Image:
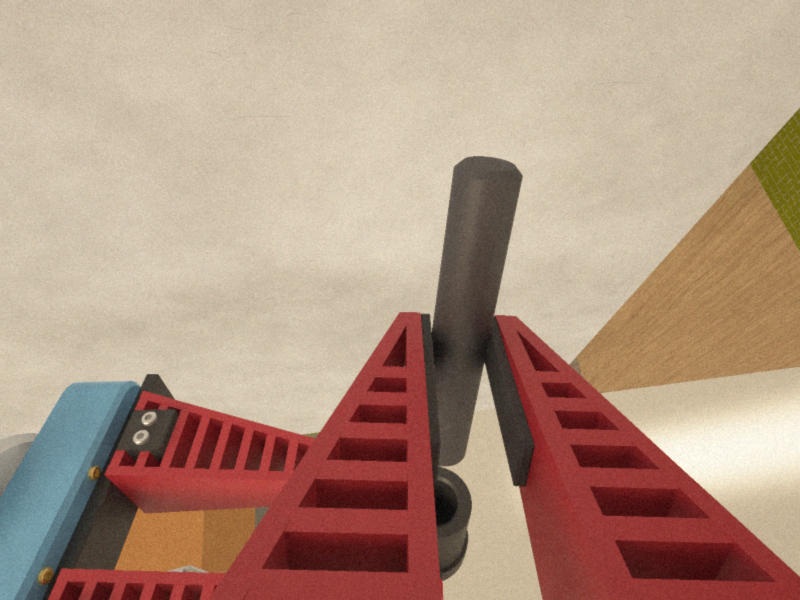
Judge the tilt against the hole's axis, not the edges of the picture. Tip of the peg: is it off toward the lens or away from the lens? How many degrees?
Toward the lens, 14.8°

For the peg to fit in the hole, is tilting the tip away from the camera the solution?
Yes

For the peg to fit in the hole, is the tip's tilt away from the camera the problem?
No

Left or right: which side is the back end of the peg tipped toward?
Right

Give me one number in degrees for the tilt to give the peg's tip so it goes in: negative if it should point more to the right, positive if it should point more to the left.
-2.2°

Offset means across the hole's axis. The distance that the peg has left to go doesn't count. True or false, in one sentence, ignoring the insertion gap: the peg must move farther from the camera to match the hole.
False, it must not move farther from the camera.

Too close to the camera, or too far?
Too far.
